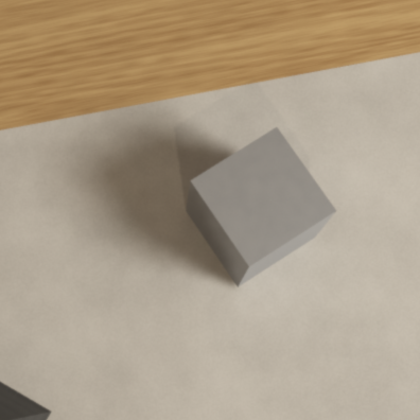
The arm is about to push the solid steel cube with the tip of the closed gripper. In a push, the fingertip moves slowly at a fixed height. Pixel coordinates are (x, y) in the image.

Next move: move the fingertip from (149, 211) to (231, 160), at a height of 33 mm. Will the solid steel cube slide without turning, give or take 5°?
No.
